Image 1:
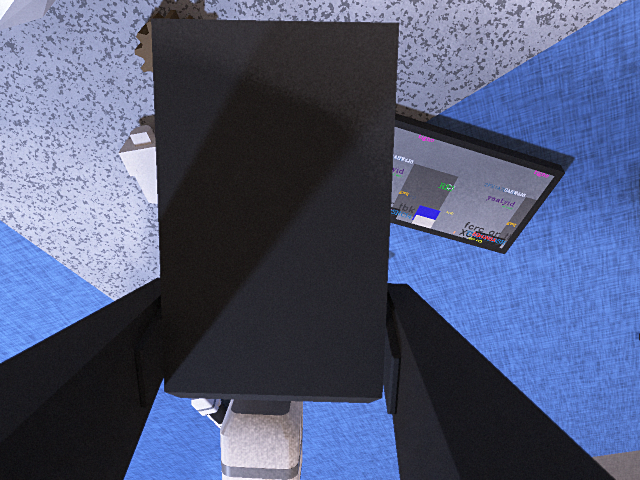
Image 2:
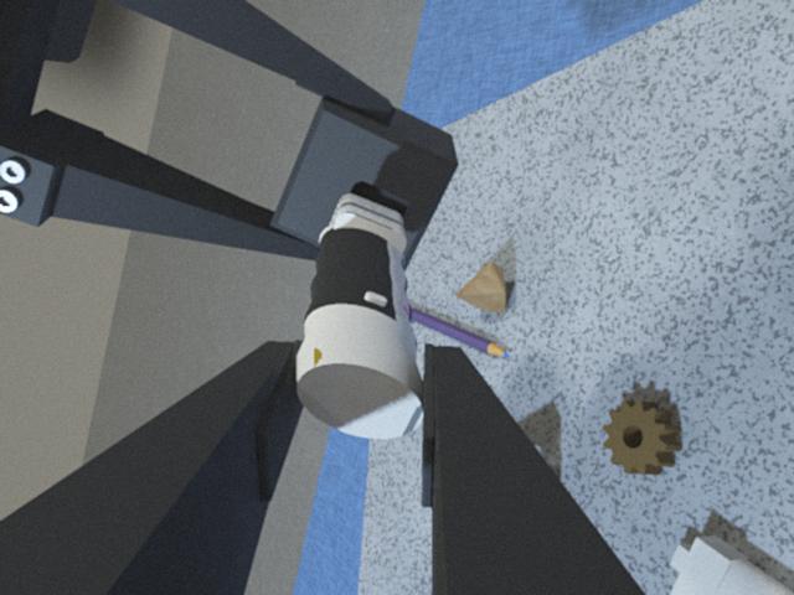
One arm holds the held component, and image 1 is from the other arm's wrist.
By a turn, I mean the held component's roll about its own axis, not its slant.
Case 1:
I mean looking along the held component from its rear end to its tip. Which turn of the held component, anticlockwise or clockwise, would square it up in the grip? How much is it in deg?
anticlockwise, 23°
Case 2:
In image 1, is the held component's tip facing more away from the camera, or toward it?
toward
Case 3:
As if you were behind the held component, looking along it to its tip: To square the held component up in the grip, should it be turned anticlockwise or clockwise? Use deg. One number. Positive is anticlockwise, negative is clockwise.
23
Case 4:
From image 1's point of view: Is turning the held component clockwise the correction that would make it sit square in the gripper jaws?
yes
